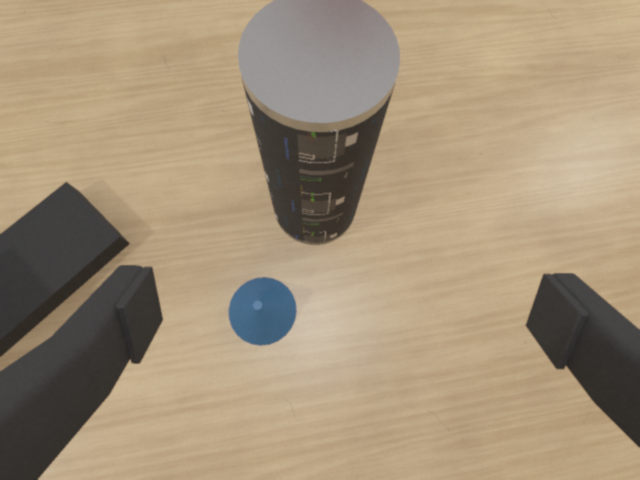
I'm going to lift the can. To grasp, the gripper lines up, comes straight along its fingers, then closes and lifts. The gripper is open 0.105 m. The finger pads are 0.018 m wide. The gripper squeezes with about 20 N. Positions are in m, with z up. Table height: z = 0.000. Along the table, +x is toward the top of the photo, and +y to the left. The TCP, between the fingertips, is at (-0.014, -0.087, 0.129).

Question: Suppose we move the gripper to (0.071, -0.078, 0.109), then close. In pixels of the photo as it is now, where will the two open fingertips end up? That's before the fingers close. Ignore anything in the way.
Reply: (181, 85) and (449, 92)

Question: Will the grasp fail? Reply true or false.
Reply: false

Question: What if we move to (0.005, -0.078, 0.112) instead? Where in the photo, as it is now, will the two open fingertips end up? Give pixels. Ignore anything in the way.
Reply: (155, 244) and (469, 249)

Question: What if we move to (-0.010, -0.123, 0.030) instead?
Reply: (298, 317) and (497, 320)

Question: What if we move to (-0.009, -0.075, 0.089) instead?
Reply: (166, 298) and (443, 302)
